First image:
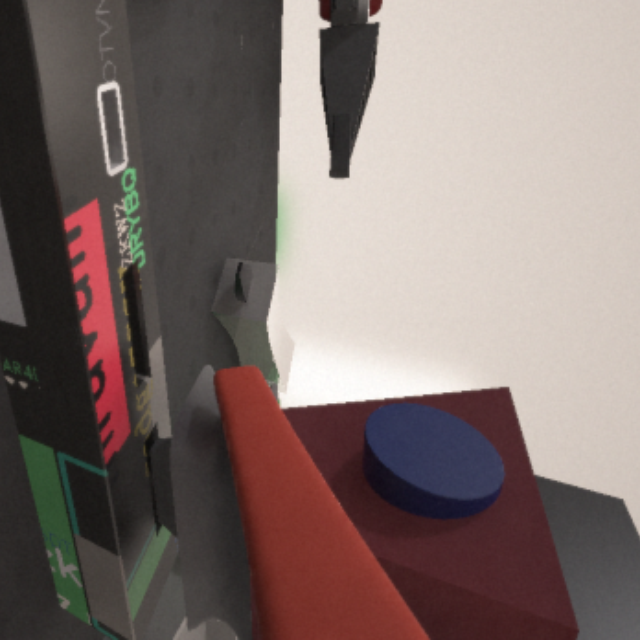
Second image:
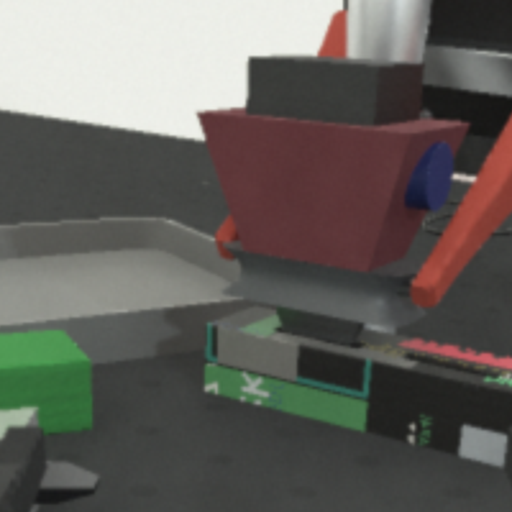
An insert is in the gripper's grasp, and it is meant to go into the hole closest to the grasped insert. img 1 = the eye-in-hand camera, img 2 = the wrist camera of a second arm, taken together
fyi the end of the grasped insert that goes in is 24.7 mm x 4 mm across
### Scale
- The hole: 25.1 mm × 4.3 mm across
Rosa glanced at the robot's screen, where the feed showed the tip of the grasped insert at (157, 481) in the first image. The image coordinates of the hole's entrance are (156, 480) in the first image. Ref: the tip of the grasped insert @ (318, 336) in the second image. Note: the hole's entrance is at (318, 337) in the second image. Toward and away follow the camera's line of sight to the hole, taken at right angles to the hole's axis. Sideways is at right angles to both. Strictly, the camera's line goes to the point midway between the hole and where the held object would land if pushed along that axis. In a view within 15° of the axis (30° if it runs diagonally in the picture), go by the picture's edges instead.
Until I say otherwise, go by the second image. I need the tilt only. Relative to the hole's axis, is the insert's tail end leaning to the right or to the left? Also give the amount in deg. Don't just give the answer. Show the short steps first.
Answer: Tip at (318, 336)
50 mm back along its center line: (331, 143)
If it were straight, that would be at (332, 143)
The difference has a component of 0.5 px to the left
At about 4.01 px/mm, that's 0.5 / 4.01 = 0.1 mm
Its tail end leans asin(0.1 / 50) = 0° that way
Answer: 0°

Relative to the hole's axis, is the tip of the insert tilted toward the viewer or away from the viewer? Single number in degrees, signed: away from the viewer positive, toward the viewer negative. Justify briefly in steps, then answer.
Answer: If it were straight, the insert would be seen about 73° from end-on
It's seen about 74° from end-on
Its tail end leans 74 - 73 = 1° away from the viewer, so its tip points toward the viewer
Answer: -1

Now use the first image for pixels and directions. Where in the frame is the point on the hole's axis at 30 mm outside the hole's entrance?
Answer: (309, 543)

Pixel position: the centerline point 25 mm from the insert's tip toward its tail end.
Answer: (281, 532)

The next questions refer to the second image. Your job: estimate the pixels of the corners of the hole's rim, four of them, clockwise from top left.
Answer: (274, 330), (282, 326), (364, 344), (356, 347)

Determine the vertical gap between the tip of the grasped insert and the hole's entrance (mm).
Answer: 0.2

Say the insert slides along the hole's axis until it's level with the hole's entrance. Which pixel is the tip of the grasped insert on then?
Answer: (318, 336)

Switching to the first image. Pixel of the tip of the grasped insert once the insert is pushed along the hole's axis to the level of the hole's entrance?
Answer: (156, 480)

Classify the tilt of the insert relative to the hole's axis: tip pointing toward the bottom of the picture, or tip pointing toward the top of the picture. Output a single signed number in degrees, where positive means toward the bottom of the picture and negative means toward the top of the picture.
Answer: 0
